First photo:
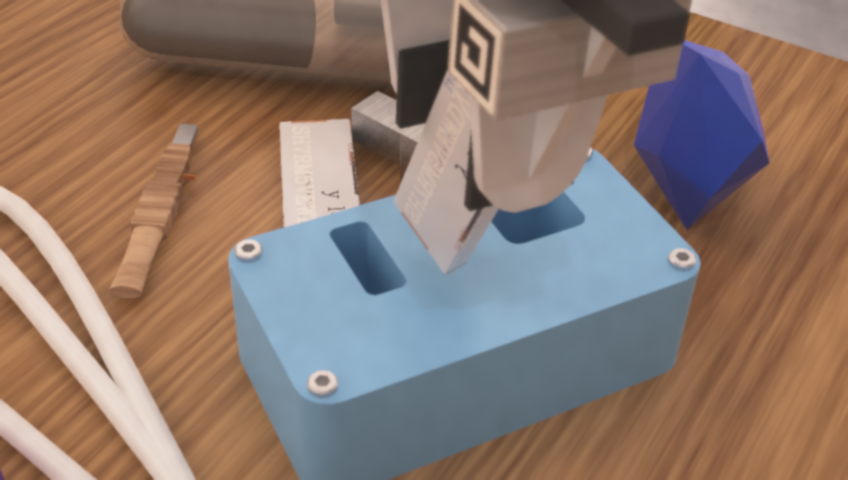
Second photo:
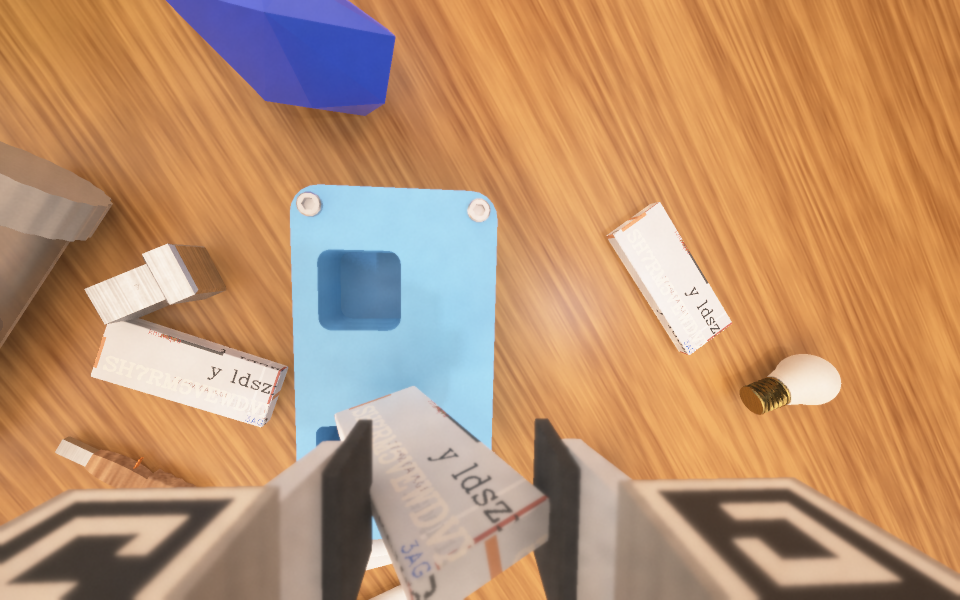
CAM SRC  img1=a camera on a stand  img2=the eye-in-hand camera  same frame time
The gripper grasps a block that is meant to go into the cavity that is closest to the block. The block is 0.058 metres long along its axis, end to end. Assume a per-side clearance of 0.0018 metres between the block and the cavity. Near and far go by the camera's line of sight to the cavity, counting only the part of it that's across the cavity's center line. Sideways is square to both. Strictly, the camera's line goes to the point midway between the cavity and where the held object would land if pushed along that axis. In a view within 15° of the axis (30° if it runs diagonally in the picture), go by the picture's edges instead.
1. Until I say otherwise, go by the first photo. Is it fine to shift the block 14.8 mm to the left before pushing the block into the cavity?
No. Tilt the block's rear end 11° to the left and 22° further from the camera, pivoting on its leading end. Roll it 11° clockwise, as seen from its rear end. Then make that move, and push it straight in.
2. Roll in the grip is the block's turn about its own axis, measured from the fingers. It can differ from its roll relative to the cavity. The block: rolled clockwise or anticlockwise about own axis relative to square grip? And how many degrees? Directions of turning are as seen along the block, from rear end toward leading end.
anticlockwise, 11°
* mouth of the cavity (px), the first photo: (367, 257)
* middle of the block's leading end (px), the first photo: (429, 231)
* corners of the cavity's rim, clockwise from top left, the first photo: (326, 230), (365, 219), (409, 284), (369, 297)
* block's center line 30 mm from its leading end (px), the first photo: (460, 170)
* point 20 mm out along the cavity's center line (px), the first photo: (366, 192)
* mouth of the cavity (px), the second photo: (361, 442)
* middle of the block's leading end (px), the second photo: (378, 409)
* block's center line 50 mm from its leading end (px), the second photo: (465, 524)
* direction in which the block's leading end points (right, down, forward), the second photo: [-0.50, -0.09, 0.86]
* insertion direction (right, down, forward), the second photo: [-0.10, -0.10, 0.99]
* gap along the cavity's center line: 8.5 mm
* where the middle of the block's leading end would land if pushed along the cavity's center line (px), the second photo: (383, 398)
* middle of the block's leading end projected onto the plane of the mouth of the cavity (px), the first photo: (428, 258)
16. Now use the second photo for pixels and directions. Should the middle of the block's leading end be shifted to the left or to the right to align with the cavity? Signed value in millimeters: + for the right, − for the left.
-0.8
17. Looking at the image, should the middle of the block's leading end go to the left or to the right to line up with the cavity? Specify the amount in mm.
left, 0.8 mm
